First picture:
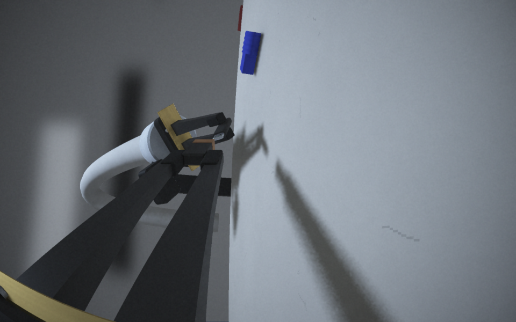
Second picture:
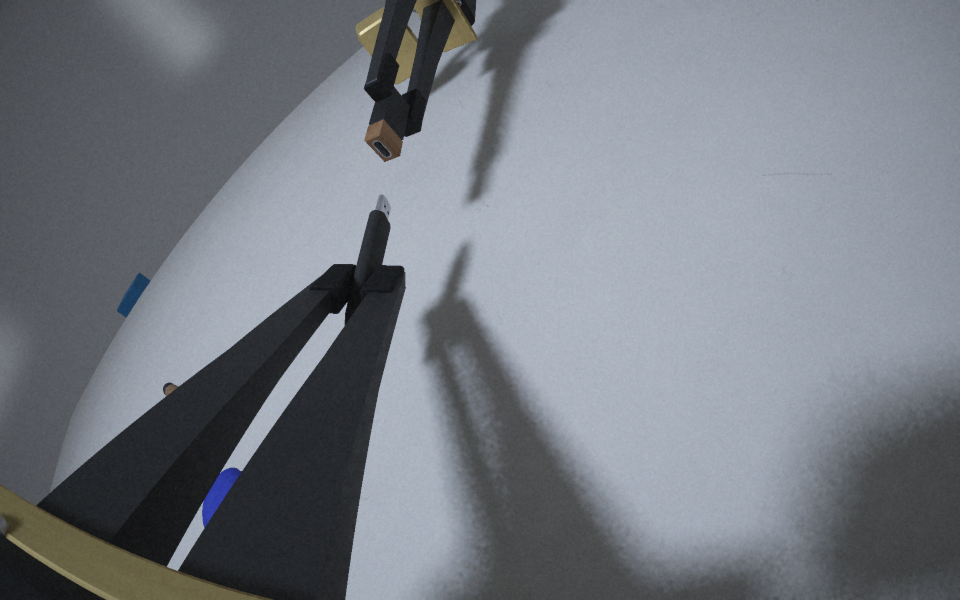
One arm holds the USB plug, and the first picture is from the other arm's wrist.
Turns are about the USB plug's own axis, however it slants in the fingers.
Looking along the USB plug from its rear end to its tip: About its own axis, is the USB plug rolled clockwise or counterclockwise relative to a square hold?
counterclockwise

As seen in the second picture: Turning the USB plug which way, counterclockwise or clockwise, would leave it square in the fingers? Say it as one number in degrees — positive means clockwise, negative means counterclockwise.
7

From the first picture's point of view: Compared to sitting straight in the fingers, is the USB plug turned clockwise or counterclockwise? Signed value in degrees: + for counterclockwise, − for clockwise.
-7

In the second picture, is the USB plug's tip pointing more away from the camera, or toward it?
away
